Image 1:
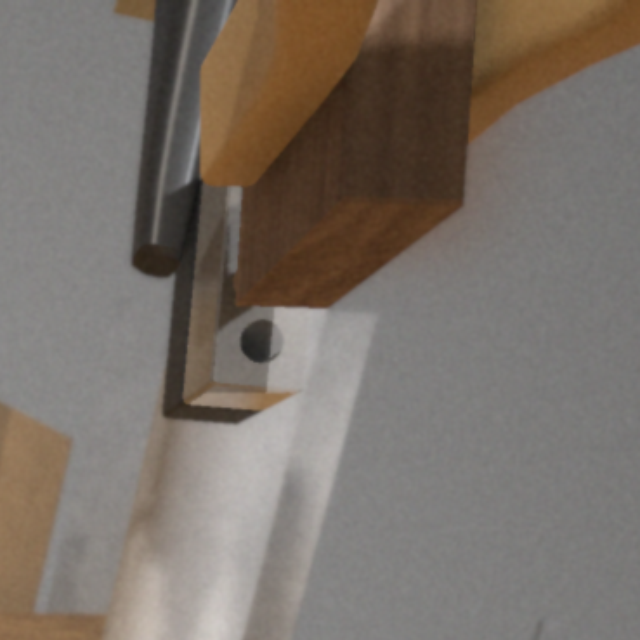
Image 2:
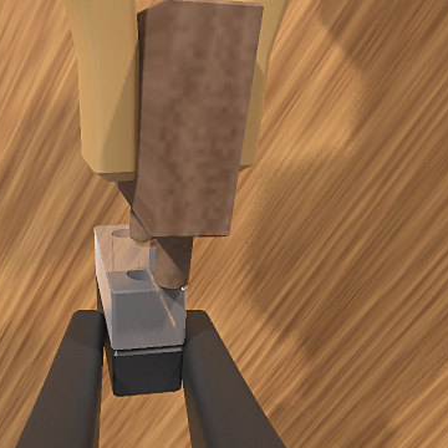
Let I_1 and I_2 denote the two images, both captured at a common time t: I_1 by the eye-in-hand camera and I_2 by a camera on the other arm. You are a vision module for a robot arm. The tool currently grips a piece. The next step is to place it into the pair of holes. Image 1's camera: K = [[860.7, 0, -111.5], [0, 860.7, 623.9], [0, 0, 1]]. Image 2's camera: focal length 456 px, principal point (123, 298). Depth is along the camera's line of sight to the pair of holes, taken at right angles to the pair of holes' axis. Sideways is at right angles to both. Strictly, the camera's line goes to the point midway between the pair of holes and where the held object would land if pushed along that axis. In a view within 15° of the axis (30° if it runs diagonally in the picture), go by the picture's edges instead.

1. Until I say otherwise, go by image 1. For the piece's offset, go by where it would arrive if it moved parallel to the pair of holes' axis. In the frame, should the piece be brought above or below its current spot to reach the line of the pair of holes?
Below
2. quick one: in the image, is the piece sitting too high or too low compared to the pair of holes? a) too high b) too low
a
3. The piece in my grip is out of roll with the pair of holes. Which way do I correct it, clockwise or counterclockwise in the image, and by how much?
Clockwise, by 2°.
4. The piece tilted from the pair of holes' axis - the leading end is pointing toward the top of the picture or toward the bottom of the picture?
Down
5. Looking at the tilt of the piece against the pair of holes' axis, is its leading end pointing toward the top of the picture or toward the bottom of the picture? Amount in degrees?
2° down
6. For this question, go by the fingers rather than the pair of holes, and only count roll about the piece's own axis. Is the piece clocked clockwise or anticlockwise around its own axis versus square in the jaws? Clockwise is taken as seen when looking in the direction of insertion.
Clockwise
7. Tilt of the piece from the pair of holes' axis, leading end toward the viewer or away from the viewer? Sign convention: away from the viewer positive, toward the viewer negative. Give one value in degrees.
+2
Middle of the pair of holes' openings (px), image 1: (269, 260)
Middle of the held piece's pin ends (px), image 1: (257, 201)
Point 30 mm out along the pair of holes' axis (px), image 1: (389, 151)
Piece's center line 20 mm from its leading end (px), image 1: (320, 121)
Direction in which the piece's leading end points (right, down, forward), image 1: [0.05, -0.02, 1.00]
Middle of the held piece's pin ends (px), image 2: (155, 258)
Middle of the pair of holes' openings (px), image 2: (133, 251)
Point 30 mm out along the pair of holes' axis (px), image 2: (134, 93)
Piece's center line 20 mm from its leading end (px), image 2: (163, 151)
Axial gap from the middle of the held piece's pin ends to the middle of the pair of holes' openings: 1.2 mm
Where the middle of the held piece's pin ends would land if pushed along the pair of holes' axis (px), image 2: (154, 264)
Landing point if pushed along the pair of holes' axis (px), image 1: (254, 204)
